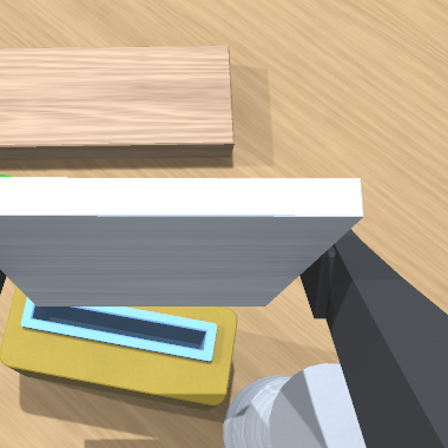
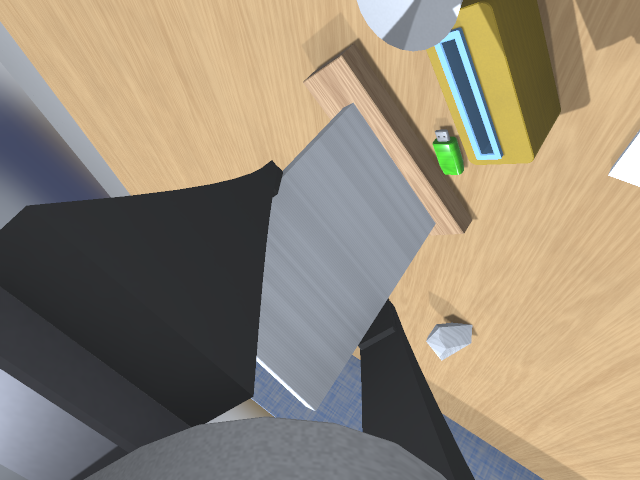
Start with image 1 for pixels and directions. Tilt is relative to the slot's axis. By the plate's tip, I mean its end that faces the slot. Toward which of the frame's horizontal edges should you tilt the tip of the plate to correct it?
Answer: Toward the bottom edge
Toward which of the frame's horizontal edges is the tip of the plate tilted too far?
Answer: Toward the top edge
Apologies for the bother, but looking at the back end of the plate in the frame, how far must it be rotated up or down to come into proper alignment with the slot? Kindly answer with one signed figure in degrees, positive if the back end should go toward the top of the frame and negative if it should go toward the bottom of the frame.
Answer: +2°
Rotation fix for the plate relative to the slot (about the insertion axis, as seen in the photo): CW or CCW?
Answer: CW
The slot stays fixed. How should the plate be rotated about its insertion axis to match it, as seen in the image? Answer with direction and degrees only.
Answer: clockwise 10 degrees
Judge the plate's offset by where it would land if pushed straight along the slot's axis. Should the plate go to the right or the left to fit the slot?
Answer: It should go to the left.
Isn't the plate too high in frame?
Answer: No
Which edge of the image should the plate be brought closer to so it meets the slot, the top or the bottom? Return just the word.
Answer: top
